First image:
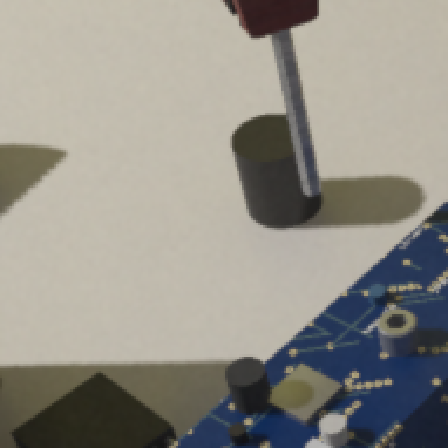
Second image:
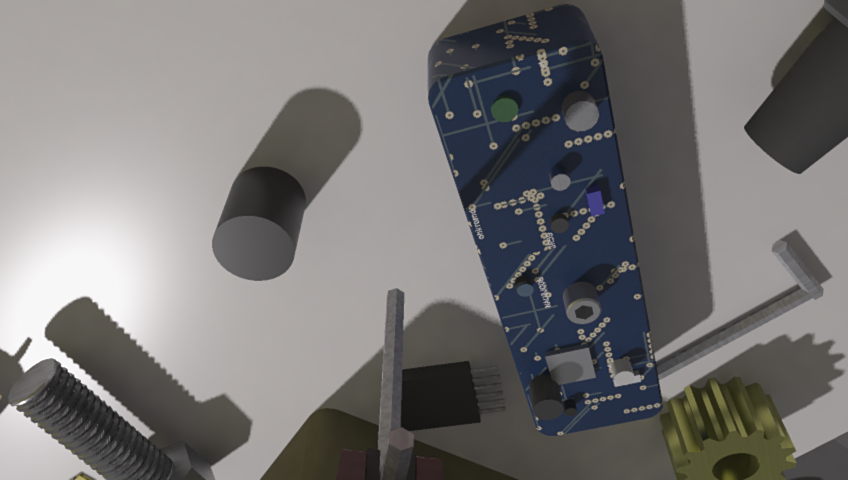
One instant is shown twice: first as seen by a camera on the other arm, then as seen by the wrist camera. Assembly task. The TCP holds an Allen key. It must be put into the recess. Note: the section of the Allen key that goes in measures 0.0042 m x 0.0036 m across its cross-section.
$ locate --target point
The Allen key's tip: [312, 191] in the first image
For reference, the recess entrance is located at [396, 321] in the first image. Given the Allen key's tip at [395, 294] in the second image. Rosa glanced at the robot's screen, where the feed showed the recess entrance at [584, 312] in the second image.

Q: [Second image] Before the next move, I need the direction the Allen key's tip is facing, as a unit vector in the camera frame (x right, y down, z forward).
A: [0.00, -0.60, 0.80]
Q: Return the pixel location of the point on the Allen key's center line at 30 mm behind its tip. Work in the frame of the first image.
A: [289, 75]
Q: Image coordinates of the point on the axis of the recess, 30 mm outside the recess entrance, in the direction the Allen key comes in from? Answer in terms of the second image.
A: [610, 417]
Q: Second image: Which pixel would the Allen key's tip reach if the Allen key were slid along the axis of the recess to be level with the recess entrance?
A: [395, 287]
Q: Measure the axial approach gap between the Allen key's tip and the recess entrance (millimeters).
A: 2.3 mm
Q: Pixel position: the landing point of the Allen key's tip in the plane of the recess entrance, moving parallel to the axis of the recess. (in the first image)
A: [314, 199]
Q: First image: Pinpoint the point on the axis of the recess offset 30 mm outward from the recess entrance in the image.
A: [377, 205]
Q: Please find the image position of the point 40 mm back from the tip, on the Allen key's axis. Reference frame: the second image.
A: [388, 444]
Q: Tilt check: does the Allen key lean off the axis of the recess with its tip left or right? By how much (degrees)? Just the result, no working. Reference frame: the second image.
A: 0 degrees
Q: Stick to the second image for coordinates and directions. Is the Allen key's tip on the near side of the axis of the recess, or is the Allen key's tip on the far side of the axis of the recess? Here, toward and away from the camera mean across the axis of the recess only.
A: near side
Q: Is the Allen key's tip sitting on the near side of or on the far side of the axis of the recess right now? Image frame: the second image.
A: near side
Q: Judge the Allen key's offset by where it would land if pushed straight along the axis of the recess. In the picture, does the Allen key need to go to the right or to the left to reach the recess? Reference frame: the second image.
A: It needs to go to the right.
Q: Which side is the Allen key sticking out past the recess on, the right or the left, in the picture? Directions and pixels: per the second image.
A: left
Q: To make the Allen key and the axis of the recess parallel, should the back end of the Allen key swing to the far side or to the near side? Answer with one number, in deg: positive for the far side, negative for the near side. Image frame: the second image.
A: 0
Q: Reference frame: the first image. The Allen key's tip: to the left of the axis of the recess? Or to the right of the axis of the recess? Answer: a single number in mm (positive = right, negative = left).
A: -12.0
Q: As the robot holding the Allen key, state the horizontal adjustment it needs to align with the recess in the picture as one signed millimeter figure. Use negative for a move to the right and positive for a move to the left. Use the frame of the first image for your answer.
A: -12.0 mm
